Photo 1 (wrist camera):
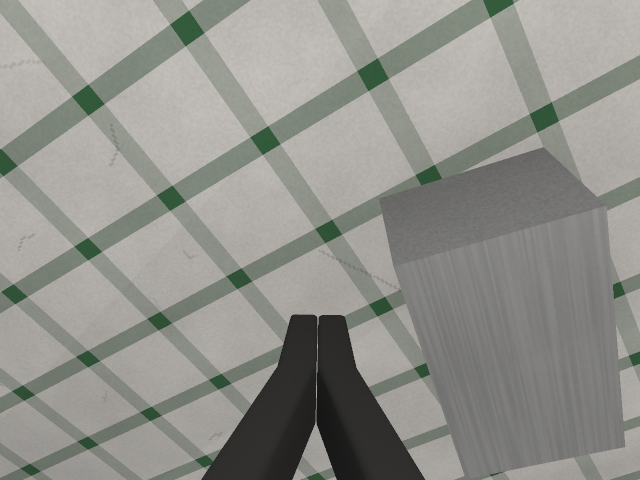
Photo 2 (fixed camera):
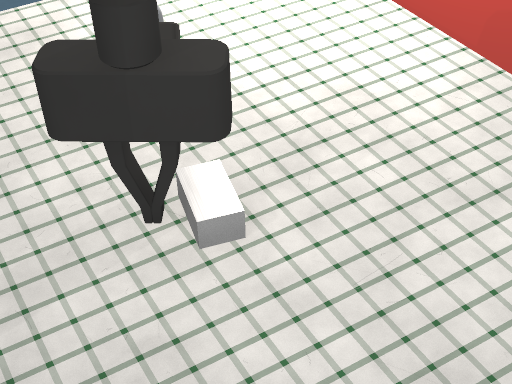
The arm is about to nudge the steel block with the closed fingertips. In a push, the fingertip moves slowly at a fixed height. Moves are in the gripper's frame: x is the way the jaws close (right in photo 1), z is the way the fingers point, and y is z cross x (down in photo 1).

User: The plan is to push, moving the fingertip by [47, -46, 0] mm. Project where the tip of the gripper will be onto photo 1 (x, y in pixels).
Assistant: [530, 195]

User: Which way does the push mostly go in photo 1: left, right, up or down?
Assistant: right

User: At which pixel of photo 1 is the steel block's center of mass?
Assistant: [502, 322]

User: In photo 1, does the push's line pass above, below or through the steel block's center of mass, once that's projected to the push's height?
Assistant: Above it

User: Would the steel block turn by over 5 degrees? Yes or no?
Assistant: Yes

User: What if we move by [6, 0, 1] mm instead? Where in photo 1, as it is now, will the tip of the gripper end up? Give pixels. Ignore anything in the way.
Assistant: [339, 345]
